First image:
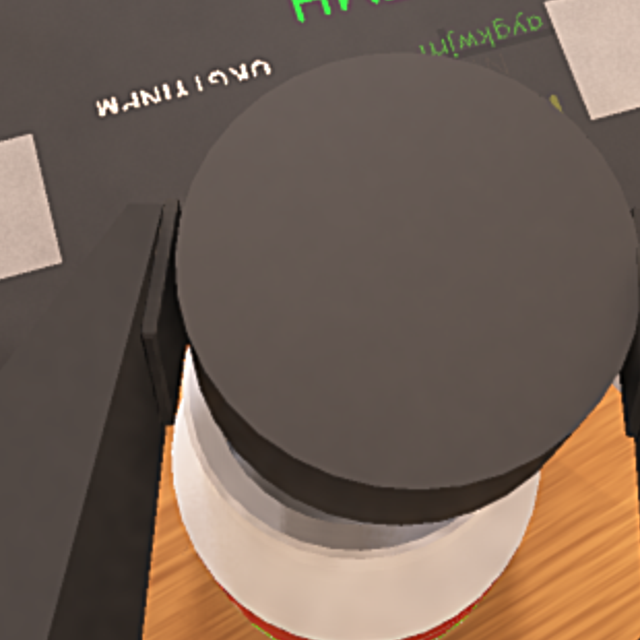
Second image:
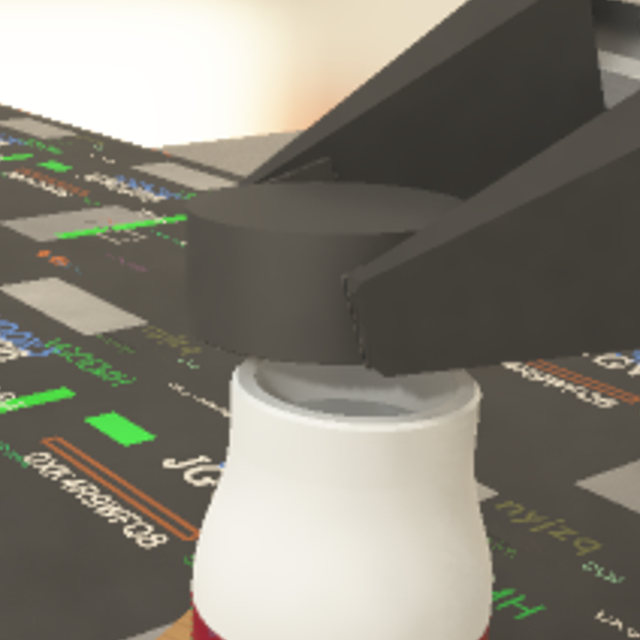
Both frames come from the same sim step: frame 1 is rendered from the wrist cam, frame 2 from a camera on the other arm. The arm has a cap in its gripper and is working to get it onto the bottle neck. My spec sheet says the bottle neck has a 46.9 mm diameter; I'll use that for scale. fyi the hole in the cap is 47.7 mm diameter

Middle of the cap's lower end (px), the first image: (394, 321)
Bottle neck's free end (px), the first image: (357, 380)
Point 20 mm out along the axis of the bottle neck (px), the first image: (358, 333)
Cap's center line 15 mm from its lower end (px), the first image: (405, 280)
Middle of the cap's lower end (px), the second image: (323, 324)
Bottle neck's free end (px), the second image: (355, 378)
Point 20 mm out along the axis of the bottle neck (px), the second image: (362, 276)
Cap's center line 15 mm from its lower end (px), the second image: (327, 245)
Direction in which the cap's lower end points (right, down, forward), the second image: [0.00, 0.93, 0.36]
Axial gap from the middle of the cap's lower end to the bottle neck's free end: 10 mm
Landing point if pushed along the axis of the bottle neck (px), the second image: (321, 372)
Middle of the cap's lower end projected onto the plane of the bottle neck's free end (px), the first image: (392, 344)
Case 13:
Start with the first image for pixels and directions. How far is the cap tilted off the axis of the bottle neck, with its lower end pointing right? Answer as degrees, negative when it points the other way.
-3
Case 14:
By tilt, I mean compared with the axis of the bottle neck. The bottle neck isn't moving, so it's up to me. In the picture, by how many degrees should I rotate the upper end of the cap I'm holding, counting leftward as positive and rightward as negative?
3°
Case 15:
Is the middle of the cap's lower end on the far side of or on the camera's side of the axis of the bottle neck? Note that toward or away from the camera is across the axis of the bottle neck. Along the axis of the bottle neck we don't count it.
Far side
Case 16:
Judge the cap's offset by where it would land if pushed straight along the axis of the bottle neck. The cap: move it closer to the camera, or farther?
Closer
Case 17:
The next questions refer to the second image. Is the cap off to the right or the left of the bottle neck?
It's off to the left.
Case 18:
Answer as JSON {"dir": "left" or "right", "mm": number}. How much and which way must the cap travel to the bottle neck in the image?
{"dir": "right", "mm": 7}
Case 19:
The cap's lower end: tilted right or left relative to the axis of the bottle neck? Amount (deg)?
1° right
